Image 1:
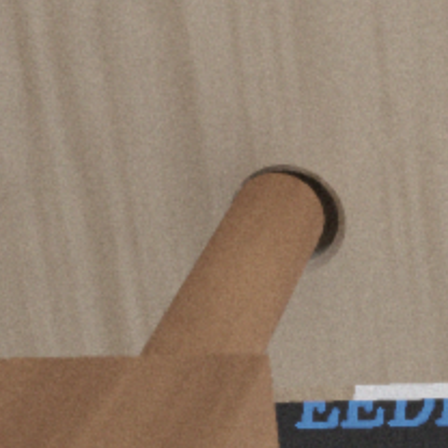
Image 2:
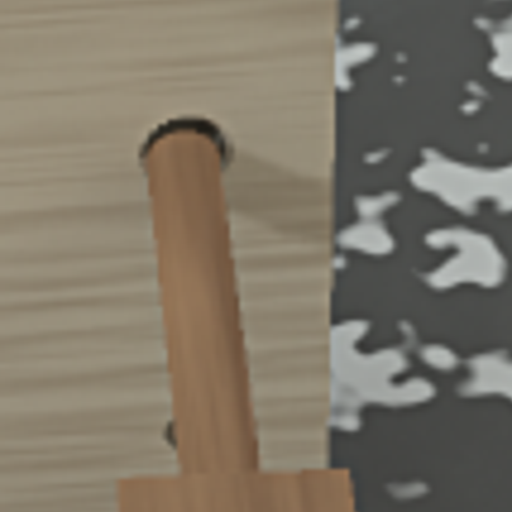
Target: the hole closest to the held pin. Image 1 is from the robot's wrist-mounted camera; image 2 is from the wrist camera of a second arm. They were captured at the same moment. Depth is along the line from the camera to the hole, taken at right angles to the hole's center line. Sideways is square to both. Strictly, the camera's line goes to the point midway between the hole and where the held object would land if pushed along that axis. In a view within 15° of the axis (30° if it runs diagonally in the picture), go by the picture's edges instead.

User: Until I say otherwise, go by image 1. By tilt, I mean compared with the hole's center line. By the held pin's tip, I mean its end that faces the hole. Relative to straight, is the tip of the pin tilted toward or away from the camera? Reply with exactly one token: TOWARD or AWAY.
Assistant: AWAY

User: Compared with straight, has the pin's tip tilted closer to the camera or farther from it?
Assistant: Farther from the camera.
